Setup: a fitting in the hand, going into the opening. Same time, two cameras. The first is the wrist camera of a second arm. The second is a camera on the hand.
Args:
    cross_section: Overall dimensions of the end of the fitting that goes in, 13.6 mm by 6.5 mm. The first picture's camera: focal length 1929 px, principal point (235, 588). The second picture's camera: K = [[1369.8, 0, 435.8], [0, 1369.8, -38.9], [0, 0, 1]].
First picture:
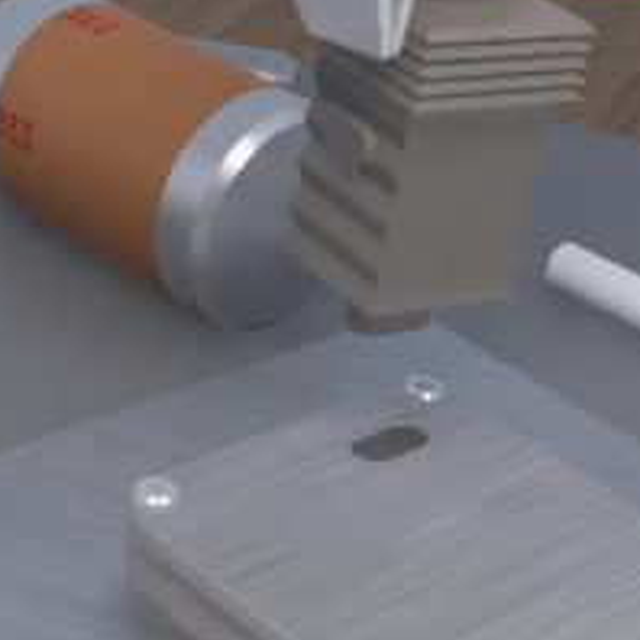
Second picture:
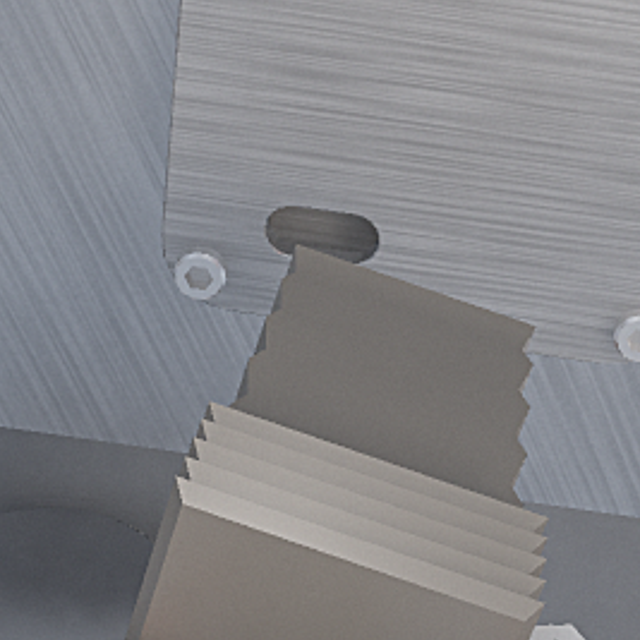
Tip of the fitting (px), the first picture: (386, 323)

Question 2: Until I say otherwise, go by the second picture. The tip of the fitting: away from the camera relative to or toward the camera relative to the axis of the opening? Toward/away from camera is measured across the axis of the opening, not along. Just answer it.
Toward

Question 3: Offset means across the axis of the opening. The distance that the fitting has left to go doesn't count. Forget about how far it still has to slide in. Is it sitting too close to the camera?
Yes

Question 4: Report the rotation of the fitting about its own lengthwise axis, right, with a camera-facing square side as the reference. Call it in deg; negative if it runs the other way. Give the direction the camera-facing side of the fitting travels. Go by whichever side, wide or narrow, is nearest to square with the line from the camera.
+5
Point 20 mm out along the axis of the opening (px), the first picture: (409, 325)
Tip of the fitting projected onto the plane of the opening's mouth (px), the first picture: (362, 475)

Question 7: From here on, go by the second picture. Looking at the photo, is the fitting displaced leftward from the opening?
No
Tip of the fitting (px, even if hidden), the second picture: (393, 332)
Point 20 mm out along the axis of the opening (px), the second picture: (298, 327)

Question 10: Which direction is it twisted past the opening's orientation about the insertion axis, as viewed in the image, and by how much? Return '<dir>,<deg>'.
clockwise,10
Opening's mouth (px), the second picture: (322, 236)
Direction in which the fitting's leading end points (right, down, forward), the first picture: [-0.14, 0.82, 0.55]
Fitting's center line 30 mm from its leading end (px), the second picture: (343, 533)
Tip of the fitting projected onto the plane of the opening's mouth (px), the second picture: (409, 214)
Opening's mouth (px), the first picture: (389, 442)

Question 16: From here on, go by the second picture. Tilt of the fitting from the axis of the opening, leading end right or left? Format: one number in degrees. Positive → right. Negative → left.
+3
